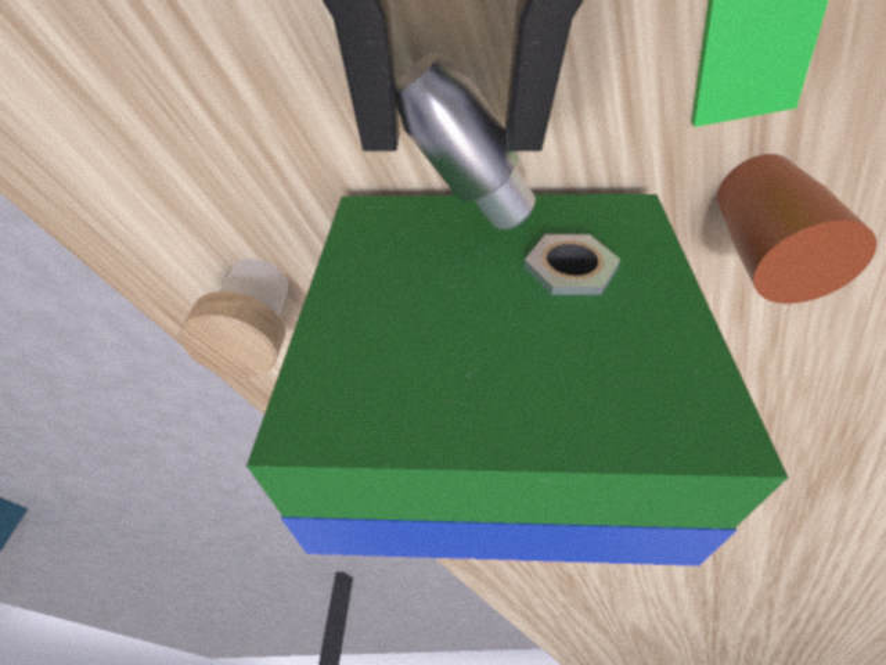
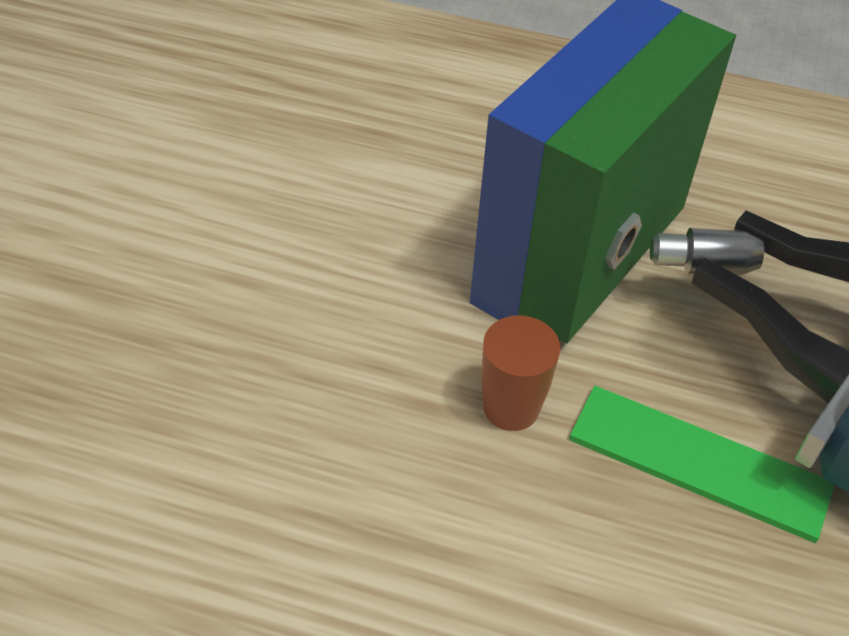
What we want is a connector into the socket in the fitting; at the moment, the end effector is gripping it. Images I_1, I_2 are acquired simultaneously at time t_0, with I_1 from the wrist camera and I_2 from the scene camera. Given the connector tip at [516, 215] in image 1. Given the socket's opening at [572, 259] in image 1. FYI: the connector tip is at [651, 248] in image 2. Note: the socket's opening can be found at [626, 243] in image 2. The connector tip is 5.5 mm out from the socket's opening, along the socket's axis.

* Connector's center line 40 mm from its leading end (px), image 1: [417, 77]
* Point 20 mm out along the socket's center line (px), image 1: [586, 185]
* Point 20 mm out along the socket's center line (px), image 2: [674, 268]
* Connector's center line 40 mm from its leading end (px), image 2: [757, 253]
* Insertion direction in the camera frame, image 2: [-0.80, -0.48, 0.36]
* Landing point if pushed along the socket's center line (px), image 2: [639, 242]
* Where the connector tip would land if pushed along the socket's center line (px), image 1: [515, 233]
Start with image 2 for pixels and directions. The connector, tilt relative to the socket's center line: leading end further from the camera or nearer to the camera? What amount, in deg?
Nearer, 24°
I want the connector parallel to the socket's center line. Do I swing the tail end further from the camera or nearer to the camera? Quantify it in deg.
Nearer, 24°
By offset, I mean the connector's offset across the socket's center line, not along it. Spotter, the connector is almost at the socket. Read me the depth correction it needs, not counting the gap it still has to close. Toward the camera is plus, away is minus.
+16.9 mm
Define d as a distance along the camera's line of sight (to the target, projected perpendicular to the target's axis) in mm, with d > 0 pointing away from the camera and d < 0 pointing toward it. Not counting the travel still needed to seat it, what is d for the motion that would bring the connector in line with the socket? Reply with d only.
-16.9
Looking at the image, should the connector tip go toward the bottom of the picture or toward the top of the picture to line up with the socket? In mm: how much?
Down, 2.4 mm
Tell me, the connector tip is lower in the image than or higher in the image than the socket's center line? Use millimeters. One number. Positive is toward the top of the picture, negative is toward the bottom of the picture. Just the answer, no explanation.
2.4
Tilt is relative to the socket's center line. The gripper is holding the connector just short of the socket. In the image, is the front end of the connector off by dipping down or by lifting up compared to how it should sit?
down
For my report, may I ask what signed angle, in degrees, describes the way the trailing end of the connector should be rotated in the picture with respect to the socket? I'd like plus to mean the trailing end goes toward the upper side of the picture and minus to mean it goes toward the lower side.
-25°
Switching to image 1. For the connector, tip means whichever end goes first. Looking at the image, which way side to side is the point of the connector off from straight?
Right
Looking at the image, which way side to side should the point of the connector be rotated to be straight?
Left
